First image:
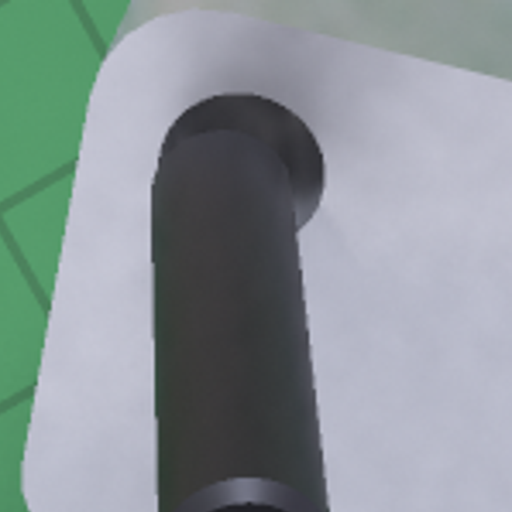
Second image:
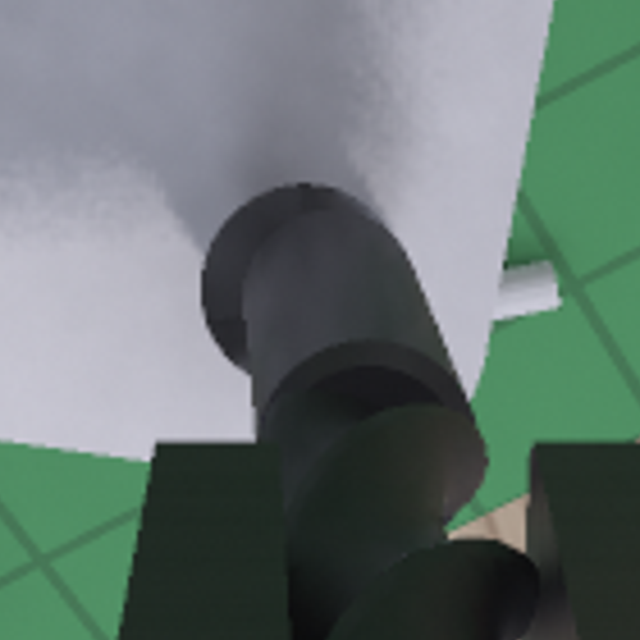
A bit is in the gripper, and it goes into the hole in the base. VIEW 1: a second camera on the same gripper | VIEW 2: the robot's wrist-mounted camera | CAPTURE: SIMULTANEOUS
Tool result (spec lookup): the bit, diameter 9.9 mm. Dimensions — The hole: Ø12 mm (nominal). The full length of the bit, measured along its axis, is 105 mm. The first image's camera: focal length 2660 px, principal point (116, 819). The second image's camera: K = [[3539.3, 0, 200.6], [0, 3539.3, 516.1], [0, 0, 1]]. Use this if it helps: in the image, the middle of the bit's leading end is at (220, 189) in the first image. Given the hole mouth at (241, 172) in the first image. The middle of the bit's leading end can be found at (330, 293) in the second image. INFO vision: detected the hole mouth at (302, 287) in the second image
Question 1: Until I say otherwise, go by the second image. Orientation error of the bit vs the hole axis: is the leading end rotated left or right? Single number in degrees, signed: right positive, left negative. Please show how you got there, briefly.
Leading end at (330, 293)
50 mm back along its center line: (371, 465)
If it were straight, that would be at (577, 462)
The difference has a component of 201.1 px left
At about 22.37 px/mm, that's 201.1 / 22.37 = 9.0 mm
Its tail end leans asin(9.0 / 50) = 10° that way, so its leading end points right
Answer: 10

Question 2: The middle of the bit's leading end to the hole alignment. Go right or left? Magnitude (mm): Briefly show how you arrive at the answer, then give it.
Leading end at (330, 293), hole at (302, 287)
Gap along the axis ≈ 2.9 mm
Pushed straight in, it lands at (319, 286)
Its miss has a component of 17.3 px right
Scale that way ≈ 16.91 px/mm
Offset = 17.3 / 16.91 = 1.0 mm
Answer: 1.0 mm left

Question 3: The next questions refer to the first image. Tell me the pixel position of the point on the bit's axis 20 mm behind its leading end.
(230, 327)

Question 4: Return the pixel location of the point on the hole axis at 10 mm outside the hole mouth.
(220, 236)

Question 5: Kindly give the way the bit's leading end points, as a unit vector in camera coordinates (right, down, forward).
[0.00, -0.63, 0.78]

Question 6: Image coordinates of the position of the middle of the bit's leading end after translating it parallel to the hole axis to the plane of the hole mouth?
(227, 172)
